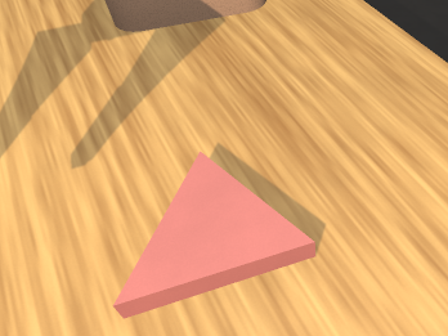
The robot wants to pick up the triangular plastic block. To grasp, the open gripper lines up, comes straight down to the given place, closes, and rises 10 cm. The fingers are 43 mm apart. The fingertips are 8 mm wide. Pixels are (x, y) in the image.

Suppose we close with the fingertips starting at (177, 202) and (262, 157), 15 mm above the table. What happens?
The fingers miss it, and close on air.
